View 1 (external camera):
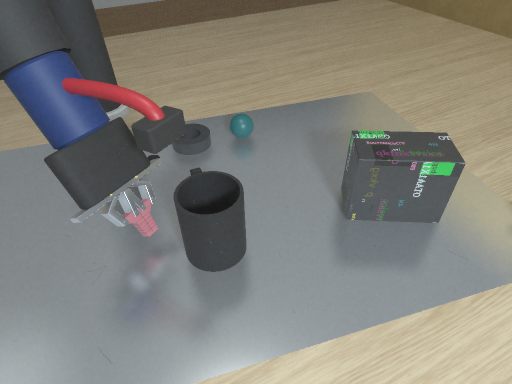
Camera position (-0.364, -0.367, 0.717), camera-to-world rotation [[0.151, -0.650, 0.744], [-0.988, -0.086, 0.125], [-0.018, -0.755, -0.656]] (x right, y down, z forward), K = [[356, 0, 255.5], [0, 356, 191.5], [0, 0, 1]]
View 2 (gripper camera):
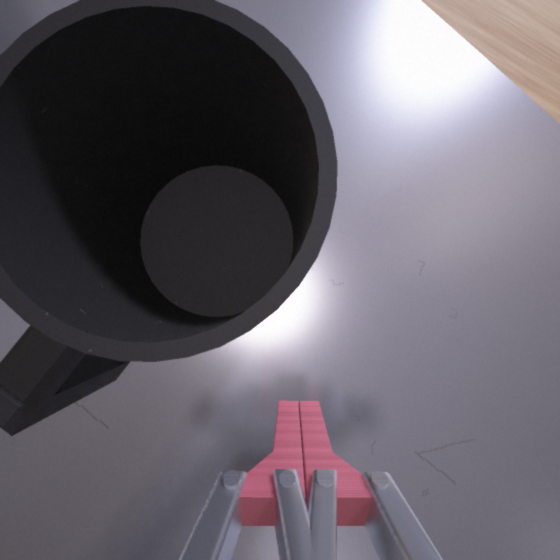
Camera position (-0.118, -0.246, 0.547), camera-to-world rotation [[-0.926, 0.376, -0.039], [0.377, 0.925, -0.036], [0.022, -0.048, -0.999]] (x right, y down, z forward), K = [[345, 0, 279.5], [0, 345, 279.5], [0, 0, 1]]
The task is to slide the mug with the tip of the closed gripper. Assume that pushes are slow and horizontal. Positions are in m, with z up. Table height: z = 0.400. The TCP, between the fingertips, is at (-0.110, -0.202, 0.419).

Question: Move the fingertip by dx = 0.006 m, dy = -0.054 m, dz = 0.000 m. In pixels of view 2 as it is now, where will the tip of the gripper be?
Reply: (228, 283)

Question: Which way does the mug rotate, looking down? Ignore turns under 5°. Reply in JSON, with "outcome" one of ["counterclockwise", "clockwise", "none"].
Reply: {"outcome": "none"}
